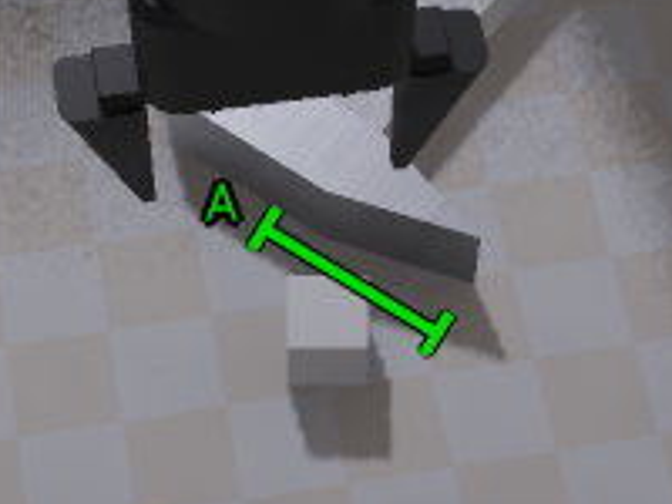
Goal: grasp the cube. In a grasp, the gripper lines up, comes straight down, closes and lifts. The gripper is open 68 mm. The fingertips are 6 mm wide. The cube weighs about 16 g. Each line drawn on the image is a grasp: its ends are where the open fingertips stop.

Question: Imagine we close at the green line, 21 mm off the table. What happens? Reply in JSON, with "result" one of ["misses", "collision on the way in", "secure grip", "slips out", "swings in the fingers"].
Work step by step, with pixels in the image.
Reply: Open fingertips: (264, 228) and (436, 333)
Way in: clear.
The fingers overlap it by 5 mm from their tips.
They meet a corner or a slope.
That's too steep for friction to hold.
Answer: {"result": "slips out"}
